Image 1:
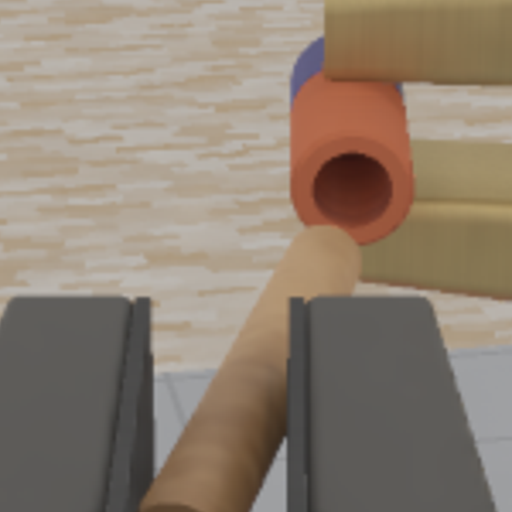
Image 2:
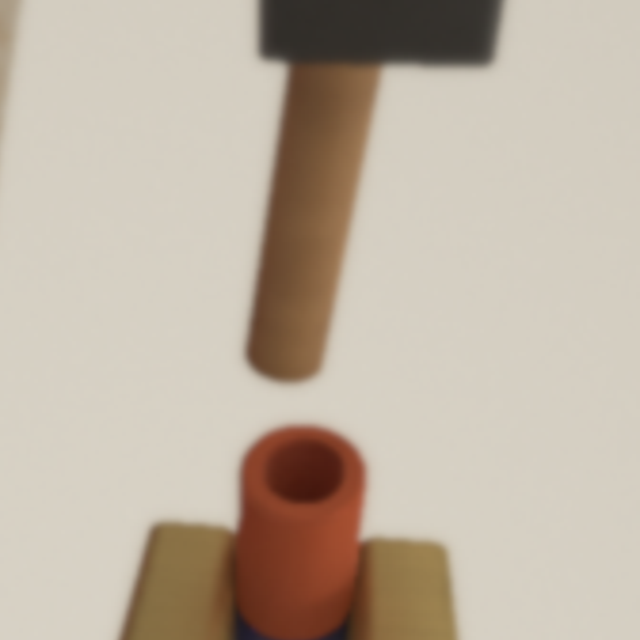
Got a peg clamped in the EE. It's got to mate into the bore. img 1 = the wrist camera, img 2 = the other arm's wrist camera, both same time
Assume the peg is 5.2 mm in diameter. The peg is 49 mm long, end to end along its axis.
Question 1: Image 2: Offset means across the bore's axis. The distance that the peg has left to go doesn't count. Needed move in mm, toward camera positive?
2 mm

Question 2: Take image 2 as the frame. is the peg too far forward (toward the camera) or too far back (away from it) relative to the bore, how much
too far back, 2 mm

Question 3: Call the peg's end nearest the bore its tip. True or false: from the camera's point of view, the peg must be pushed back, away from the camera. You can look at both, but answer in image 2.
False

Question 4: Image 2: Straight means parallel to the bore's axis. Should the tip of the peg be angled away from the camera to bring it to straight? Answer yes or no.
yes

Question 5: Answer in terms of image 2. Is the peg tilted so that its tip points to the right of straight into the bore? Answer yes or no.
no

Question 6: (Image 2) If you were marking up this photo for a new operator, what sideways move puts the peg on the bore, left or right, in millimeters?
Right, 2 mm

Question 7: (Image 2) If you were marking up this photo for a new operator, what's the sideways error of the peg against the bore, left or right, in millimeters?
Left, 2 mm

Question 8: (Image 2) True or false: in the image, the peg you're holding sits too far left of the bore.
True
